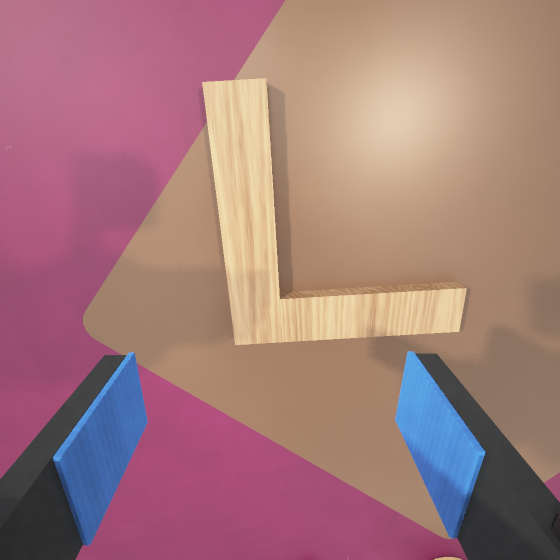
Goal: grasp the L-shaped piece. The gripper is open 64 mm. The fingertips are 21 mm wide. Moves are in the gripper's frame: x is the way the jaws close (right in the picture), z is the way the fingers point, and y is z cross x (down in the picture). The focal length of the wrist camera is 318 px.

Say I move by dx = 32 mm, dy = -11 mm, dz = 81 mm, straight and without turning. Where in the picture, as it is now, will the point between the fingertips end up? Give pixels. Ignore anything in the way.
(339, 252)

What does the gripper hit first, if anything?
Nothing

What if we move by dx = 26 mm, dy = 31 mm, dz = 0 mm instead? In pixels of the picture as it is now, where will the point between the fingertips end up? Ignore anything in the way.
(363, 474)

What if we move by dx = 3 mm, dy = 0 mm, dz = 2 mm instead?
(283, 381)

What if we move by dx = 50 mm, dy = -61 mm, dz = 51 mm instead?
(425, 131)

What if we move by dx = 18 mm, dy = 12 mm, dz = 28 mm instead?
(325, 358)
